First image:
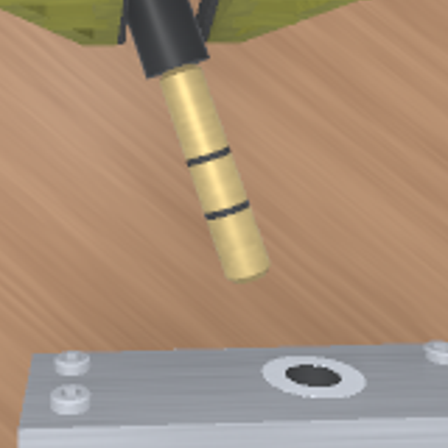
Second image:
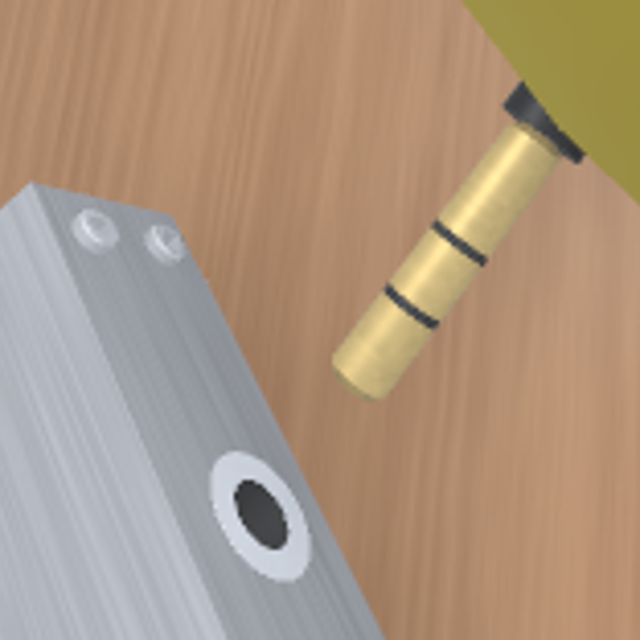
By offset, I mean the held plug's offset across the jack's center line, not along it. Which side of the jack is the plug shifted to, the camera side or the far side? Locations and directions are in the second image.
The far side, 7.6 mm.

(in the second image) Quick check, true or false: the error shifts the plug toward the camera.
False

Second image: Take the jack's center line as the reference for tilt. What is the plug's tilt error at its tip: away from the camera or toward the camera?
The tip is off by 9° toward the camera.

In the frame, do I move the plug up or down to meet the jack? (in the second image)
down

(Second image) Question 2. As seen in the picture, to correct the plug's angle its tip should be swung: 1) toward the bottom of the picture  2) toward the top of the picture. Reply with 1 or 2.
2

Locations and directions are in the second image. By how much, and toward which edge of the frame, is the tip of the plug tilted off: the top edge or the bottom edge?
15° toward the bottom edge

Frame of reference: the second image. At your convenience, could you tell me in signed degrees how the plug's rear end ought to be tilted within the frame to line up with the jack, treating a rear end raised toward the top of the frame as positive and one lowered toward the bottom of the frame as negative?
-15°
